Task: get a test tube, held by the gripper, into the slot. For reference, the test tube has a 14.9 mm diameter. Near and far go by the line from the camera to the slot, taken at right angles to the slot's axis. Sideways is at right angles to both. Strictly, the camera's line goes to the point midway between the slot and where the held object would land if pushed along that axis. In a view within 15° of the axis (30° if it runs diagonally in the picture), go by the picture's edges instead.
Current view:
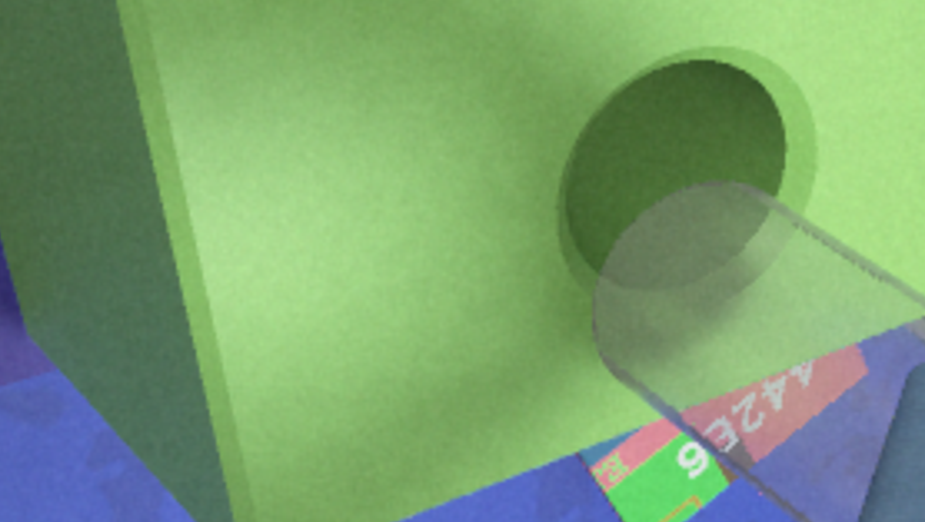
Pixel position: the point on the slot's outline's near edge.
[610, 123]
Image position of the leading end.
[692, 286]
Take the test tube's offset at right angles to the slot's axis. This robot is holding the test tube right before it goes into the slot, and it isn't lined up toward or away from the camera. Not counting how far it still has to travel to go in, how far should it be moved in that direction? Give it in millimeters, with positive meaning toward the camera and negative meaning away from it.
+2.9 mm
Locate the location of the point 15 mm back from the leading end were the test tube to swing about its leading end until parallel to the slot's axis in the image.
[835, 393]
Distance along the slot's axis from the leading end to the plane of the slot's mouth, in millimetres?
2.2 mm
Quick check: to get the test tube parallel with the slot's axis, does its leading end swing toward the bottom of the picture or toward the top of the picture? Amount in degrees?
Up, 1°
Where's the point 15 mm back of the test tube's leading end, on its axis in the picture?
[831, 385]
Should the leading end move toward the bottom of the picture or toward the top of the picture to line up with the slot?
Up
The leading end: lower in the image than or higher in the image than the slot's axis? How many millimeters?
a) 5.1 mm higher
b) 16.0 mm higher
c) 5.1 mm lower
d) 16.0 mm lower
c
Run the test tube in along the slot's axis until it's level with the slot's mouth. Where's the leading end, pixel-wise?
[673, 271]
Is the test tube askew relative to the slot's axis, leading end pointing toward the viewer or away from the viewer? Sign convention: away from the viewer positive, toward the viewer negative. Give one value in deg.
+3
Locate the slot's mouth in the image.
[693, 186]
